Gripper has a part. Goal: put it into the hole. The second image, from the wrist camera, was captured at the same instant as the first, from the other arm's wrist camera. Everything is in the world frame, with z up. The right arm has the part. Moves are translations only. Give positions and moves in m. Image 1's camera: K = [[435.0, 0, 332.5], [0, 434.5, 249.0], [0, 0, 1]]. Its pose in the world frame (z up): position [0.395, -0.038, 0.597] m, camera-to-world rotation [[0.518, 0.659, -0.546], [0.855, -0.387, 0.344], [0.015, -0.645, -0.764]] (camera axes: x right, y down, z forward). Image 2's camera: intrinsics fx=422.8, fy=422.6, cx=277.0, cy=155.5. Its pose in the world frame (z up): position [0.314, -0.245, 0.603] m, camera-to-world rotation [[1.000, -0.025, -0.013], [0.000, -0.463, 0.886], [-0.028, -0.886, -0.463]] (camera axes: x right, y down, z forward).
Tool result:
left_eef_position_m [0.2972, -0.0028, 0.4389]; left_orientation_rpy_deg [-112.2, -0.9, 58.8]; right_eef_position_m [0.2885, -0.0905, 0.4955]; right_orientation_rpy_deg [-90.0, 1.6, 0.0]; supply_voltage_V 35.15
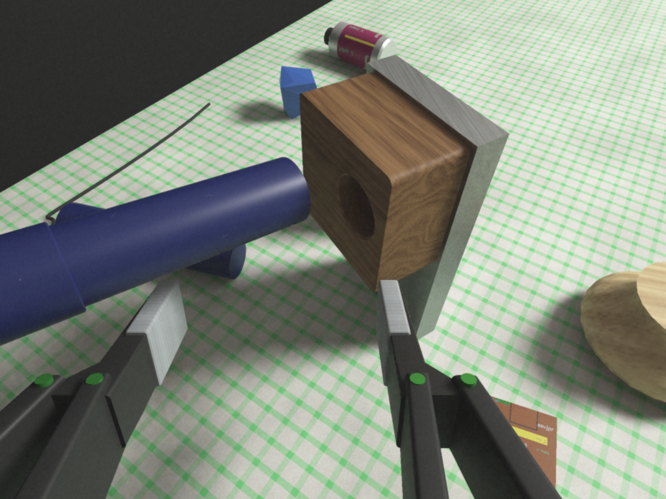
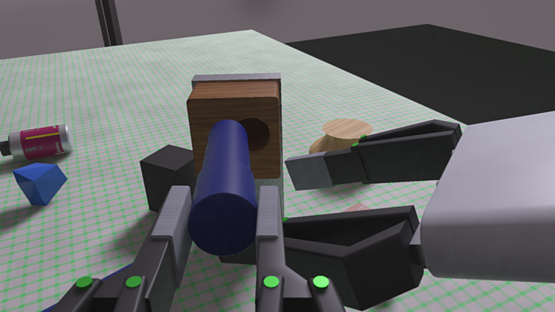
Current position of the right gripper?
[0.2885, -0.0905, 0.4955]

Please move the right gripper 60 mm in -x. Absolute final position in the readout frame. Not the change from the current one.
[0.2285, -0.0905, 0.4955]

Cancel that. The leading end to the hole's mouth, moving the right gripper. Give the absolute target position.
[0.3030, -0.0697, 0.4878]

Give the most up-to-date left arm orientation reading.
[-112.2, -0.9, 58.8]
